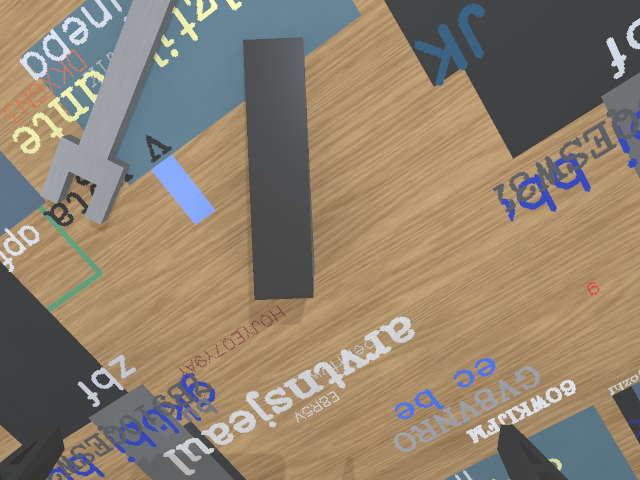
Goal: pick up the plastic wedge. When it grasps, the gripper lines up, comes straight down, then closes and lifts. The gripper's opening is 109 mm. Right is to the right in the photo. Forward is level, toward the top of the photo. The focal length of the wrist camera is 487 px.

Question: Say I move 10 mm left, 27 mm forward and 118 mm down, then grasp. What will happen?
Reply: The fingers miss it, and close on air.
